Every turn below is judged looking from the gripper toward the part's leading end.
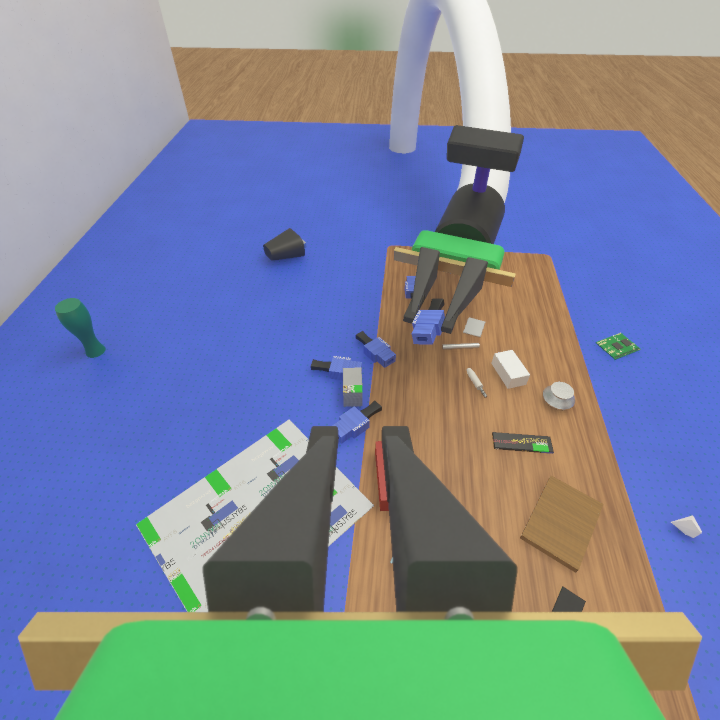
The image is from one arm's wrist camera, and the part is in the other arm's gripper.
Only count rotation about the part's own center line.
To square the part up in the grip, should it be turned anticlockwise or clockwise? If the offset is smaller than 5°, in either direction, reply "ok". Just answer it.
Anticlockwise
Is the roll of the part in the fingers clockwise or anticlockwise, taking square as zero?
Clockwise
